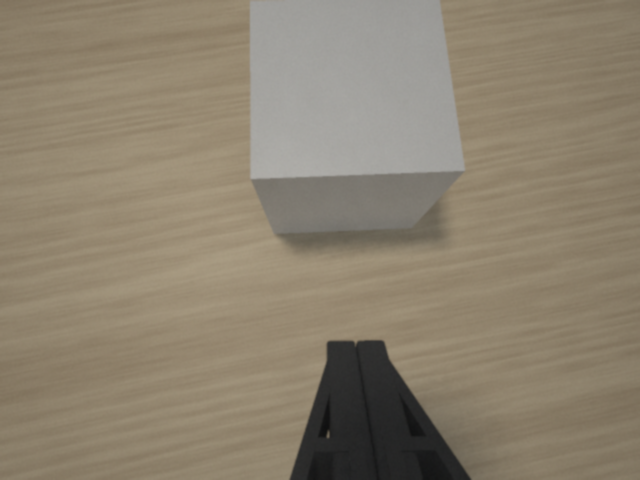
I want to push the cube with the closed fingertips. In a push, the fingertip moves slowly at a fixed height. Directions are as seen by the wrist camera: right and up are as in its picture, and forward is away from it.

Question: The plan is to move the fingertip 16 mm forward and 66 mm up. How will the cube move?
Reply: It slides along with almost no turn.
